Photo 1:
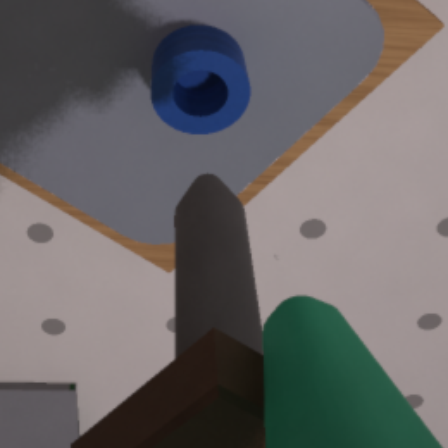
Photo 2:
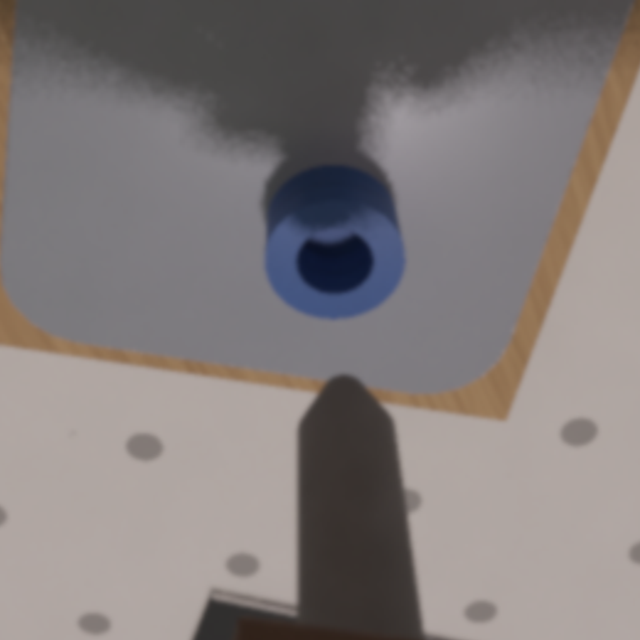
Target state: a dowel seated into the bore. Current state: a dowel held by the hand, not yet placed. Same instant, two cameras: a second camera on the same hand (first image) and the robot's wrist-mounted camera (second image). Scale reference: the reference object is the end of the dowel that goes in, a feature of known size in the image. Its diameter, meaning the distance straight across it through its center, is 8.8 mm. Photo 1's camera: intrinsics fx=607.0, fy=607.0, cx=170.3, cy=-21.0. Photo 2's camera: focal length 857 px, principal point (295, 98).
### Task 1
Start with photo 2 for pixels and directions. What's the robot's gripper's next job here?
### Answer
It's lined up and straight, so guide it straight in.
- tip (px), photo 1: (207, 185)
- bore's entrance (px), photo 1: (200, 93)
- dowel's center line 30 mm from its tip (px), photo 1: (225, 428)
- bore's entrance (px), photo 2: (334, 262)
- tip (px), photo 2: (343, 390)
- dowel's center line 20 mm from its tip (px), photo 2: (356, 586)
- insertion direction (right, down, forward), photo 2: [0.00, -0.40, 0.92]
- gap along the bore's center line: 0.0211 m
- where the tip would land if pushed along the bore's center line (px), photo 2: (334, 262)
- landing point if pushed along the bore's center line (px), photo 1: (200, 94)
